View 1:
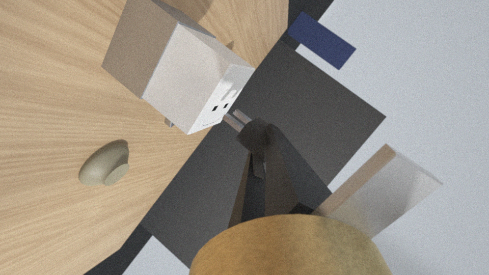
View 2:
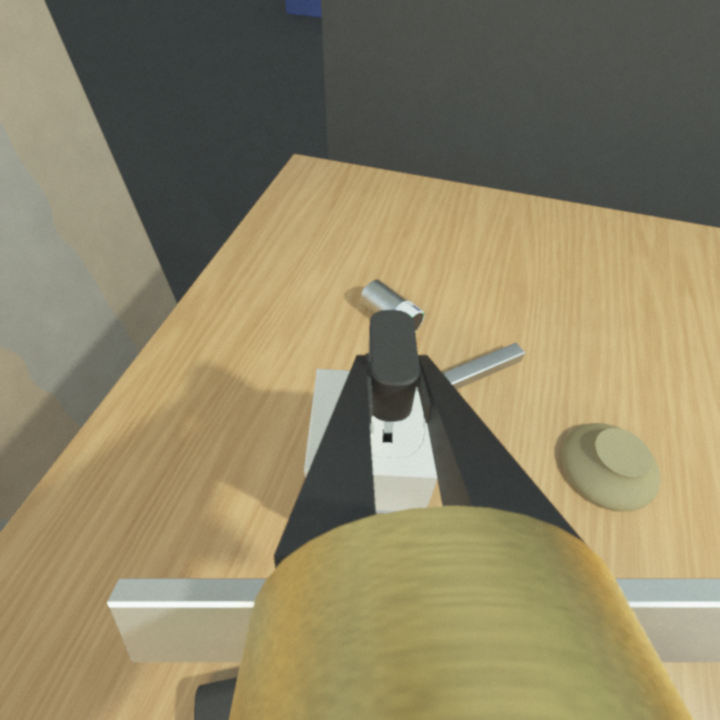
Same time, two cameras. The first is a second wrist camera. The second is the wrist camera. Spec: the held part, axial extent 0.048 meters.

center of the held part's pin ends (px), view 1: (230, 113)
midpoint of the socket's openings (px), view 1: (220, 107)
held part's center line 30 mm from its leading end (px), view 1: (258, 135)
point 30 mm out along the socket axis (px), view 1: (248, 129)
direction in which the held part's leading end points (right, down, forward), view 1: [-0.77, -0.62, 0.13]
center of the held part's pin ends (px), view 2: (386, 406)
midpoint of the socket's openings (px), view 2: (387, 416)
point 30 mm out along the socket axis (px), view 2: (391, 382)
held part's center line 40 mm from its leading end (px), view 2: (392, 355)
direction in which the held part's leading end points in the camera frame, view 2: [0.00, 0.61, 0.79]
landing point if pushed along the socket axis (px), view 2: (385, 416)
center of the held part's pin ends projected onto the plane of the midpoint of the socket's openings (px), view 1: (221, 106)

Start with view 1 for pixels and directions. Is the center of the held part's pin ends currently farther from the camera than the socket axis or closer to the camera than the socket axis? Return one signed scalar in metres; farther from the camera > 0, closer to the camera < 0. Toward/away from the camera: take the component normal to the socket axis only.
-0.0006

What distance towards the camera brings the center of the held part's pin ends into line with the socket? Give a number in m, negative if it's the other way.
-0.0006

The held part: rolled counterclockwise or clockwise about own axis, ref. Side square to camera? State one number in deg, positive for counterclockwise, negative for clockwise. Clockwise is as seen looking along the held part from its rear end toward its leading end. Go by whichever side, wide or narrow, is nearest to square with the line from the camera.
22
